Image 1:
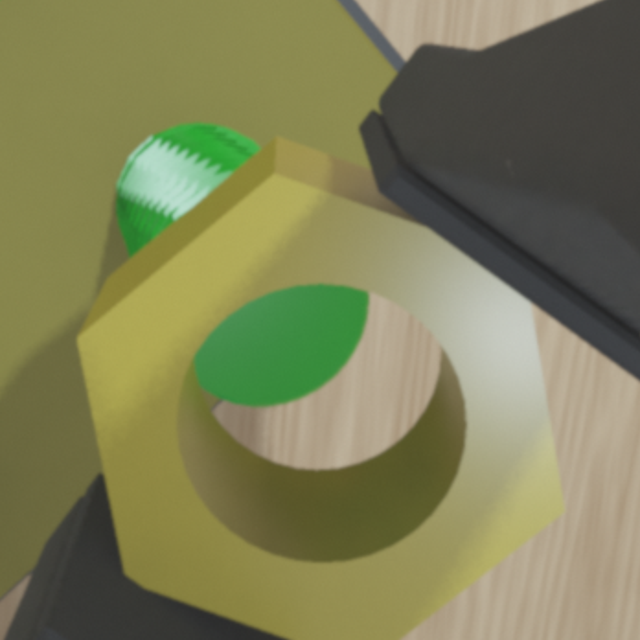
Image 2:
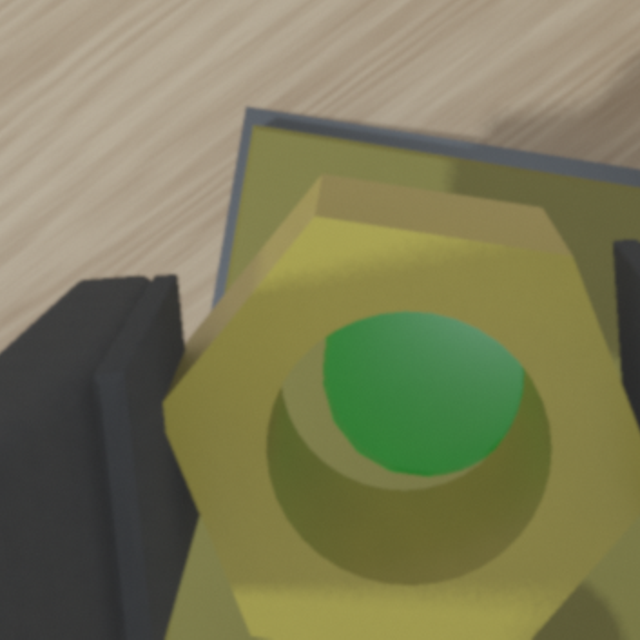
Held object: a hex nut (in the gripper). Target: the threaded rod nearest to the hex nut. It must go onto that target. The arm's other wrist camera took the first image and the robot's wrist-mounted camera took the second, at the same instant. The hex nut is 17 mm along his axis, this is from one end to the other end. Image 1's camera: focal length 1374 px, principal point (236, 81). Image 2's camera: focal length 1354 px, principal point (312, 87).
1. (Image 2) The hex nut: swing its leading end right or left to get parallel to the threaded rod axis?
Right
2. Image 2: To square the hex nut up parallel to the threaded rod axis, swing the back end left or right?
Left
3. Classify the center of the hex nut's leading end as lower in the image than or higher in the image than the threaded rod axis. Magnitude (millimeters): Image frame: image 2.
Higher, 1.0 mm
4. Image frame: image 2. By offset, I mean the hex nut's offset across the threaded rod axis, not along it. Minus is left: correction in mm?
1.0 mm
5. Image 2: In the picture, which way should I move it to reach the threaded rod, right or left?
right
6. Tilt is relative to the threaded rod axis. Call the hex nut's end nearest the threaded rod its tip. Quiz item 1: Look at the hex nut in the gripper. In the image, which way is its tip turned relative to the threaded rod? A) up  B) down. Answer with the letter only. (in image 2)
A
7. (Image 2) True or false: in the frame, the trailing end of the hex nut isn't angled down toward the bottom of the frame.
False
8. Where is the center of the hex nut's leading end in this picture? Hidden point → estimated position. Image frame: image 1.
(316, 350)
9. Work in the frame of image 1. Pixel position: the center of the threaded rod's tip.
(270, 309)
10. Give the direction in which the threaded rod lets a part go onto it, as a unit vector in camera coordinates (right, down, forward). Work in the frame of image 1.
[-0.20, -0.17, 0.97]
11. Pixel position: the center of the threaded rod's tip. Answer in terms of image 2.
(424, 371)
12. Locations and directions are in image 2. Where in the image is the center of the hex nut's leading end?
(402, 373)
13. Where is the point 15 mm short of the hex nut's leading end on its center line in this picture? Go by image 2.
(407, 439)
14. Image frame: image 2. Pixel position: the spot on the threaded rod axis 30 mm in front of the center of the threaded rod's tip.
(392, 418)
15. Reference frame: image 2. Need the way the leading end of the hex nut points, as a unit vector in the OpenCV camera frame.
[0.04, -0.12, 0.99]
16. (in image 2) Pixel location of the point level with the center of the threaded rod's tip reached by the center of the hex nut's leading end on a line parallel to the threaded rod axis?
(412, 360)
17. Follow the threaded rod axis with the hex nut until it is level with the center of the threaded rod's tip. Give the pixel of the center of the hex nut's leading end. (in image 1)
(285, 307)
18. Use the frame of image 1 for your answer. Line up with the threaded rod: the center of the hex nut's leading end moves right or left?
Left
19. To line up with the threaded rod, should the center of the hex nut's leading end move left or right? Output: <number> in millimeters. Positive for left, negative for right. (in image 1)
1.5
